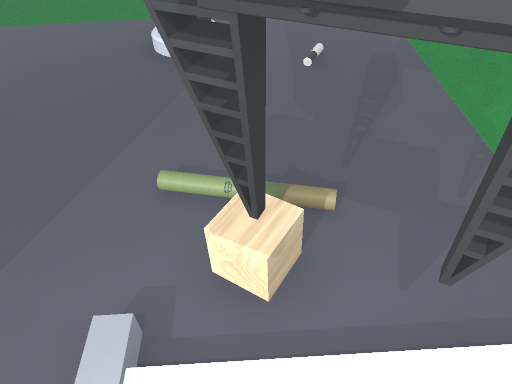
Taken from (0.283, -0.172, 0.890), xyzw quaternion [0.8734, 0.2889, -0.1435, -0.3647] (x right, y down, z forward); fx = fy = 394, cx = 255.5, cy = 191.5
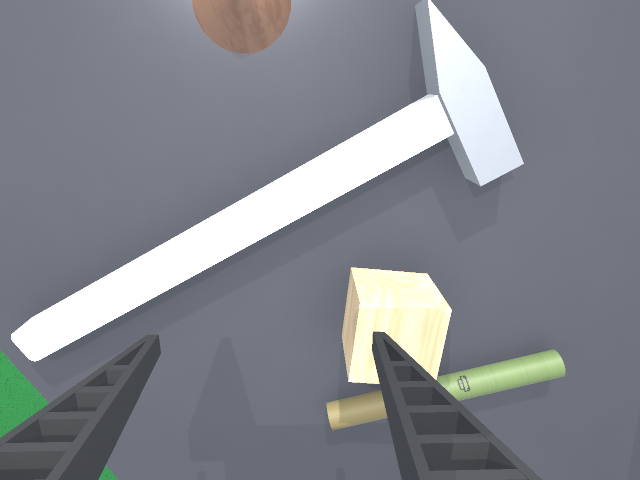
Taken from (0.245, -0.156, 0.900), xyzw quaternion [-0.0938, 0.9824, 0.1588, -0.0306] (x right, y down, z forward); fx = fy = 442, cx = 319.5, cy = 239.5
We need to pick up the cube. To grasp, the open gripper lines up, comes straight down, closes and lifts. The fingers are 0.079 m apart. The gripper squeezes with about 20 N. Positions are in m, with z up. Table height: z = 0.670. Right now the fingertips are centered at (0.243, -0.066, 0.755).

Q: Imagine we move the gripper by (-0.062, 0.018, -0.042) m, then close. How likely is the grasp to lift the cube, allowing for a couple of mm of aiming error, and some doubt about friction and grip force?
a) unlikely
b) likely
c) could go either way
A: c
